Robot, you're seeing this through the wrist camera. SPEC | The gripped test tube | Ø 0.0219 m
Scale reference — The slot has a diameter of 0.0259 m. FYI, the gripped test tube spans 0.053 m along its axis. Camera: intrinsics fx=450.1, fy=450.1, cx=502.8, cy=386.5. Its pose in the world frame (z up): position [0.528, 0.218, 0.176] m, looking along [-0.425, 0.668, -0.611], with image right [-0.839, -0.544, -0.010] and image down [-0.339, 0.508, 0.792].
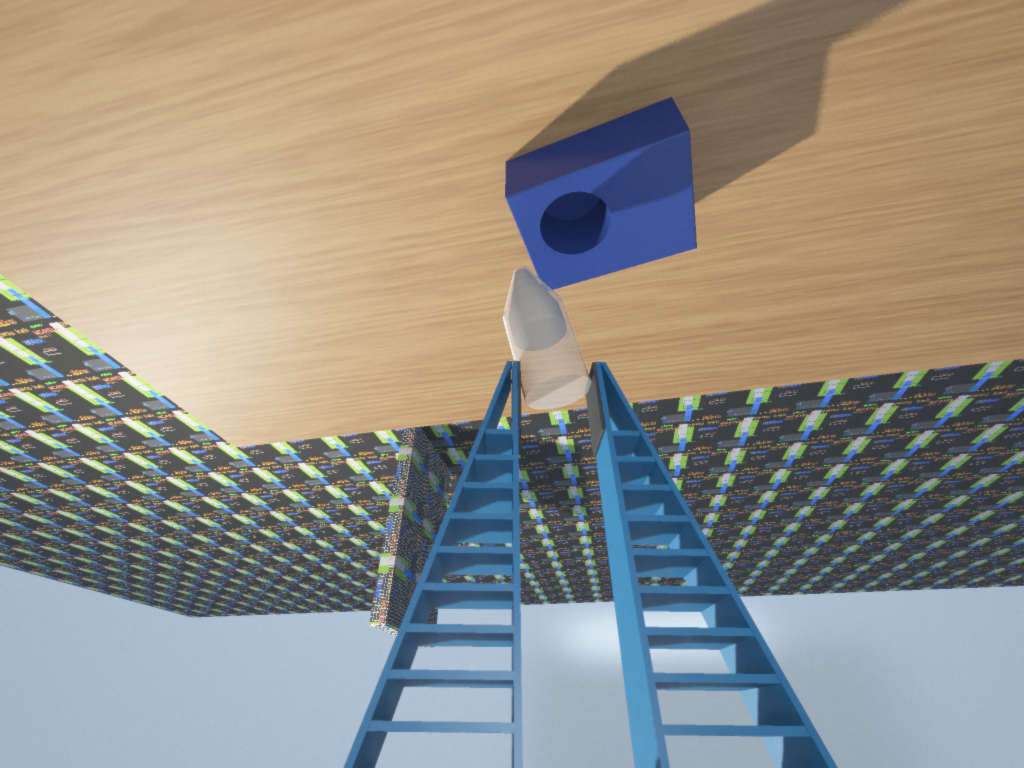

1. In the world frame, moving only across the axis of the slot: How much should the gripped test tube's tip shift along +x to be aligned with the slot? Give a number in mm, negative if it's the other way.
-10.4
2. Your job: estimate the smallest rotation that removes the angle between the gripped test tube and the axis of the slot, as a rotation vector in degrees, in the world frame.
[0, 15, 0]
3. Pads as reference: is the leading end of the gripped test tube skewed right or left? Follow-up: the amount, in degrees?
13 degrees left
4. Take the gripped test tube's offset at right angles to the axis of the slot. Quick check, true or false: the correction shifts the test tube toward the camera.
True
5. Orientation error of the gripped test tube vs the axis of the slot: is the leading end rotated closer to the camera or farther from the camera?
closer
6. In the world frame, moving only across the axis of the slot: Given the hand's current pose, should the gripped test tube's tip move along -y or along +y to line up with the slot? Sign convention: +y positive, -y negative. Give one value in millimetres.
-20.5
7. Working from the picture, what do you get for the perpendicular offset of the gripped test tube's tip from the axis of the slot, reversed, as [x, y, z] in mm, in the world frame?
[-10.4, -20.5, 0.0]
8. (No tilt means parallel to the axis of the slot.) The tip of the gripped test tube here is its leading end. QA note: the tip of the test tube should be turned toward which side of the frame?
Right
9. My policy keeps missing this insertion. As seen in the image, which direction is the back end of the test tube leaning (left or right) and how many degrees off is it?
Right, 11 degrees
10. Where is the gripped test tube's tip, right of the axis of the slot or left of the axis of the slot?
left
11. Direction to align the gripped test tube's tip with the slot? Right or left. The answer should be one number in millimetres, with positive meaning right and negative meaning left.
21.3
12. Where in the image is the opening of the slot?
(575, 224)
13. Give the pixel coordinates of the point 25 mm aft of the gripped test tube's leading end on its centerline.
(537, 324)
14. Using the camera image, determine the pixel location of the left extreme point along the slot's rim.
(540, 229)
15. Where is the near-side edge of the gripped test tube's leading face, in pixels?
(520, 266)
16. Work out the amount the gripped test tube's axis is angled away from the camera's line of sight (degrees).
48
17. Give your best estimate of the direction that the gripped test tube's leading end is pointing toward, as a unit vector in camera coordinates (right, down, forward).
[-0.21, -0.86, 0.48]
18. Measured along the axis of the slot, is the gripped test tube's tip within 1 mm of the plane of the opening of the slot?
no
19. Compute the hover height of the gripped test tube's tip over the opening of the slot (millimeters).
12.4
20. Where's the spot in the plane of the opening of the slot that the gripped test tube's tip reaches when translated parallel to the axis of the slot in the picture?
(520, 251)
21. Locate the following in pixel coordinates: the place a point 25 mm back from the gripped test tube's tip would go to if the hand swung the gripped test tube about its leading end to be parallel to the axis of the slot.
(521, 318)
